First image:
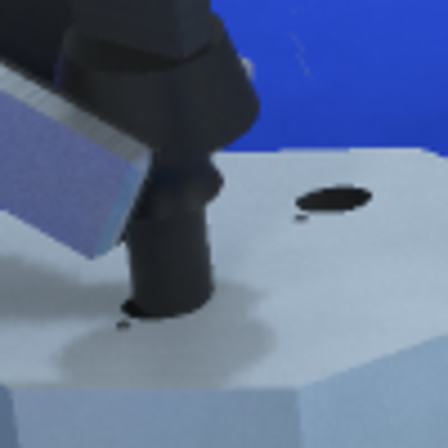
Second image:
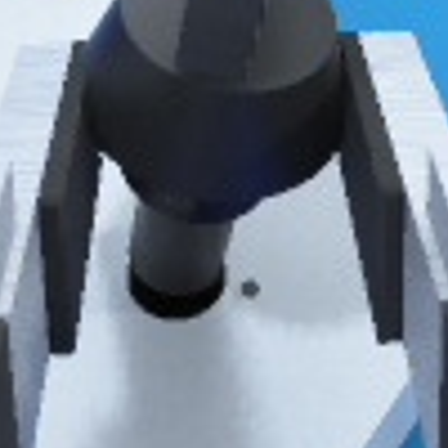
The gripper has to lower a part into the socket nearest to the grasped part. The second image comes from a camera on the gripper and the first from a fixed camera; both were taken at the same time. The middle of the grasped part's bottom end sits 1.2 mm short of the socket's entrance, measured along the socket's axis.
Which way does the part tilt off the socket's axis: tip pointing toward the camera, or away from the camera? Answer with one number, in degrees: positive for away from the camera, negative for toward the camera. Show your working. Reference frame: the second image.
Tip at [175, 256]
30 mm back along its center line: [215, 75]
If it were straight, that would be at [162, 96]
The difference has a component of 20.2 px away from the camera
At about 8.17 px/mm, that's 20.2 / 8.17 = 2.5 mm
Its upper end leans asin(2.5 / 30) = 5° that way, so its tip points toward the camera
Answer: -5
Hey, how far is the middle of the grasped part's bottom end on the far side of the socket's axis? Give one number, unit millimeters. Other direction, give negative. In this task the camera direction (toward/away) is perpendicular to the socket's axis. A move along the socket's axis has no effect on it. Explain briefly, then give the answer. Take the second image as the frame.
The second image: tip at [175, 256], socket at [176, 275]
The first image: tip at [173, 295], socket at [163, 303]
Let g be the gap along the axis, d the offset away from the second image's camera, and s the offset to the right in the second image
s ≈ 0.1 mm
In the second image it looks 2.0 mm out along the axis: 0.5 g + 0.87 d = 2.0
In the first image it looks 0.8 mm out along the axis: 0.93 g - 0.14 d - 0.34 s = 0.8
Solving: g = 1.1 mm, d = 1.6 mm
Answer: 1.6
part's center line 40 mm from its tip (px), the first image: [142, 26]
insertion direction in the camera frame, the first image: [0.11, 0.96, 0.25]
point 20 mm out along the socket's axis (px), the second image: [168, 175]
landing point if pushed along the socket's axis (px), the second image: [176, 262]
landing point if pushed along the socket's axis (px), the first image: [174, 303]
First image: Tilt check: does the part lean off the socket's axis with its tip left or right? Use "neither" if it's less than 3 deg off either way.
neither
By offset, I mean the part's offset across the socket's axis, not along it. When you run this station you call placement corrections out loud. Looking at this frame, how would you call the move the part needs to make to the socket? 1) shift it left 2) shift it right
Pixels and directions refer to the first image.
1
